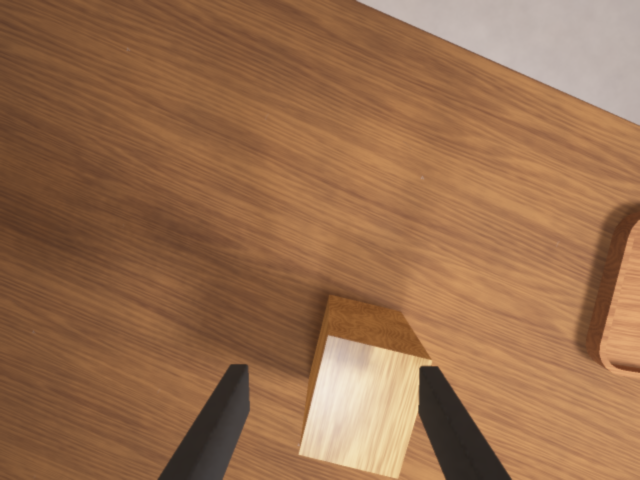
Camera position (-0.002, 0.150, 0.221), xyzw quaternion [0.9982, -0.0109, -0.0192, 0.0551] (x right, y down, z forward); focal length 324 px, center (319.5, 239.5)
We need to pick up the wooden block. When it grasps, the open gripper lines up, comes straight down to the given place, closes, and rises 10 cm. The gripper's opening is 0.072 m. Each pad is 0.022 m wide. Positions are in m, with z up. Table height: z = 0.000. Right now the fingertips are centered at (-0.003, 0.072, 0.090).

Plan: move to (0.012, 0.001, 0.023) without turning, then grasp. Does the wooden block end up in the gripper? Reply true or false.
false

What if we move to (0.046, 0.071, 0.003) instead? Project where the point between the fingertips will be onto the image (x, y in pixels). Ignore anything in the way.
(403, 318)
